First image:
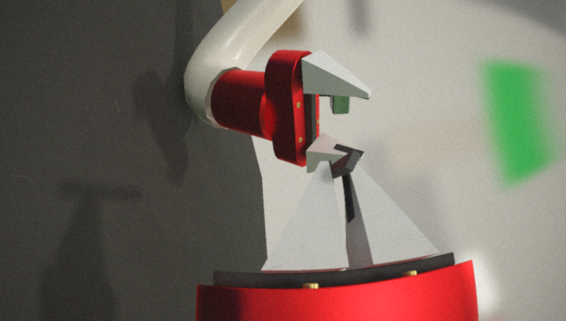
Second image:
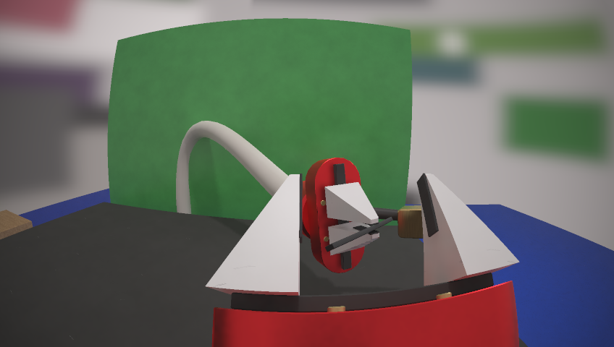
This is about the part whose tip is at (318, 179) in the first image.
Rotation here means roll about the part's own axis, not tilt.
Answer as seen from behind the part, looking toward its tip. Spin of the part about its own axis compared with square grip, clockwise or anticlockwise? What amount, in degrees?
Clockwise, 29°

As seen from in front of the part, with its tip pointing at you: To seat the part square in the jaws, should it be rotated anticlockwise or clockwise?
Clockwise

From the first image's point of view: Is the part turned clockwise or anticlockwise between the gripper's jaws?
Clockwise
